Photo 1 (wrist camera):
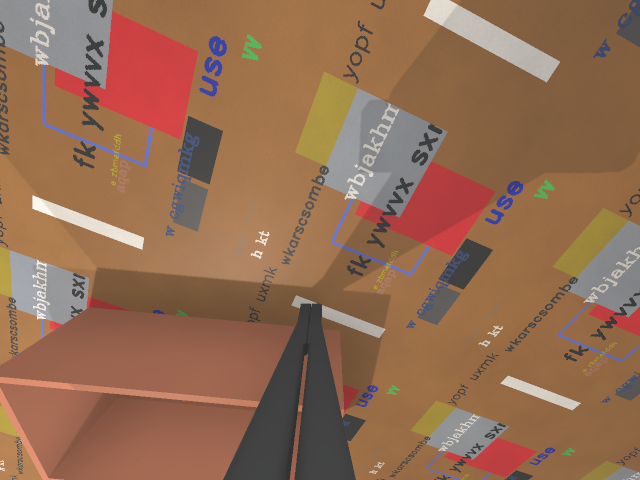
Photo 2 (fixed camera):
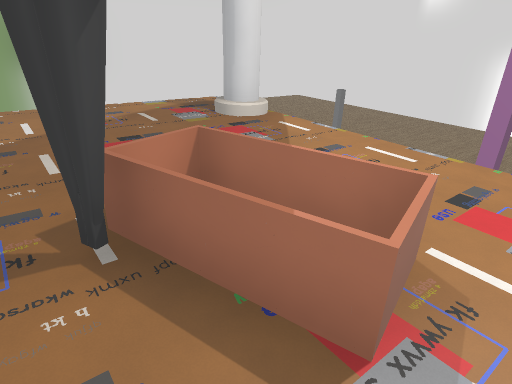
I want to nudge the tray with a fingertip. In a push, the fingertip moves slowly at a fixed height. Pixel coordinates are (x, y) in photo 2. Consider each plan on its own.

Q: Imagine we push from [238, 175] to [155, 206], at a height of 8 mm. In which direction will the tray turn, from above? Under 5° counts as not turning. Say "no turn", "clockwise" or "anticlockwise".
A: anticlockwise

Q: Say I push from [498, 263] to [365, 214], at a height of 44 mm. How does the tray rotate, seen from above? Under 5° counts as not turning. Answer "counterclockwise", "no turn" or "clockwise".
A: no turn
